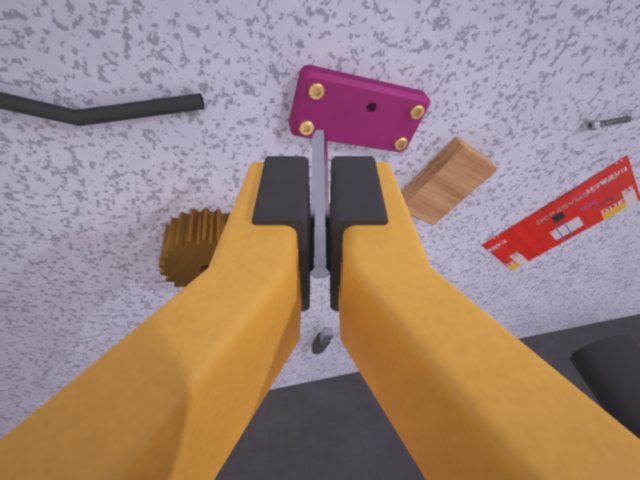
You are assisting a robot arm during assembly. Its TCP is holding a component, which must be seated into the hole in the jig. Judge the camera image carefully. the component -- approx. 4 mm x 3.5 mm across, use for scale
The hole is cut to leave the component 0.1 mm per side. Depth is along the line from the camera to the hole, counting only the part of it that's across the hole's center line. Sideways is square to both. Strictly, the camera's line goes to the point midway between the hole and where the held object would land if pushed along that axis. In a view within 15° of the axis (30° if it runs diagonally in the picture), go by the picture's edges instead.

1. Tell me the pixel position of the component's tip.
(320, 135)

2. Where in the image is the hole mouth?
(371, 107)

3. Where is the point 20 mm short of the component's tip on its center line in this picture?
(320, 176)

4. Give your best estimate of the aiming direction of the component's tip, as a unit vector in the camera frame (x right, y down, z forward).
[0.00, -0.71, 0.70]

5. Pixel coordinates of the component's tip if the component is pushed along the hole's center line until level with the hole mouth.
(303, 85)

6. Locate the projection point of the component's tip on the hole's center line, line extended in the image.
(398, 156)

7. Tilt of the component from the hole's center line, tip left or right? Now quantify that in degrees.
right, 7°

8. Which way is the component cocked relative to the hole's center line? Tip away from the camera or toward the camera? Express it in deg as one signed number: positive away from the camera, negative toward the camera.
8

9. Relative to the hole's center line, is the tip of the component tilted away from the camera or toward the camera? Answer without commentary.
away

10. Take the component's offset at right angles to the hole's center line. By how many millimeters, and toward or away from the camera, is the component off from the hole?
20 mm toward the camera.

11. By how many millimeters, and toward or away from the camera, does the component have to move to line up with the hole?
20 mm away from the camera.

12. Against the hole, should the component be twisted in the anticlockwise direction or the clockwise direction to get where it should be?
clockwise

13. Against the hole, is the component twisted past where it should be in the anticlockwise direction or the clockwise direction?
anticlockwise

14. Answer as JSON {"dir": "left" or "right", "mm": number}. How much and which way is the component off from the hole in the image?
{"dir": "left", "mm": 18}
